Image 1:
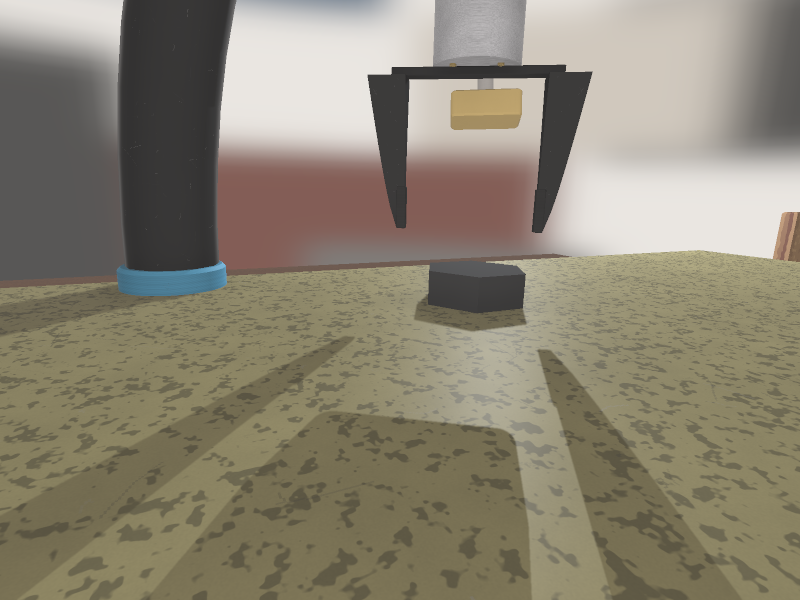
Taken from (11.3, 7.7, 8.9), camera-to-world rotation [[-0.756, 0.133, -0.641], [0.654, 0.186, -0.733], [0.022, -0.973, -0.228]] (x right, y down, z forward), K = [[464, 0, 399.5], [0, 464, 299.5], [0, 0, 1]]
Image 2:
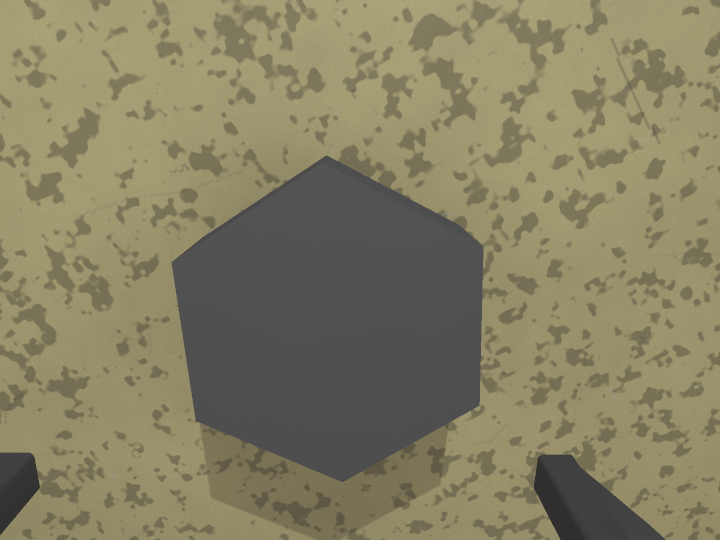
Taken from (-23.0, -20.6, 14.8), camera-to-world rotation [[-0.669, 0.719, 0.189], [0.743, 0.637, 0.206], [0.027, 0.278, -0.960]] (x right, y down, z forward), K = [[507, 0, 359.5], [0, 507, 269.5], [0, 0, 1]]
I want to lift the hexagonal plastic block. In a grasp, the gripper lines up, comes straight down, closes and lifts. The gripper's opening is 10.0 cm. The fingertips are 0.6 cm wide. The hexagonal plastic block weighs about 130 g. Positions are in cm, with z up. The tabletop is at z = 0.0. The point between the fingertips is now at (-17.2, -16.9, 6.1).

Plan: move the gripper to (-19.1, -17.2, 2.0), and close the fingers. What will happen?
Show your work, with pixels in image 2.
Open fingertips: (155, 319) and (523, 323)
Their height above the table: 2.0 cm
Way in: clear.
The fingers overlap it by 0.8 cm from their tips.
Width at the pads: 7.6 cm
Once gripped, the pads press on it head-on.
Weight: about 130 g
Center of mass: (334, 317), 0.2 cm horizontally from the middle of where it's gripped
The pads can hold that.
Answer: It's held firmly, and lifts cleanly.

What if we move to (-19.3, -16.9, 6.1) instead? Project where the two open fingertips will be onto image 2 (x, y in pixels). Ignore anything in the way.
(99, 398) and (614, 401)

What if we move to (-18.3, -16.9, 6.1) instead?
(69, 433) and (575, 435)

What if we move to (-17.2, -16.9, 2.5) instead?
(116, 382) and (488, 385)

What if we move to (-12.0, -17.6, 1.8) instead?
(7, 475) and (344, 475)
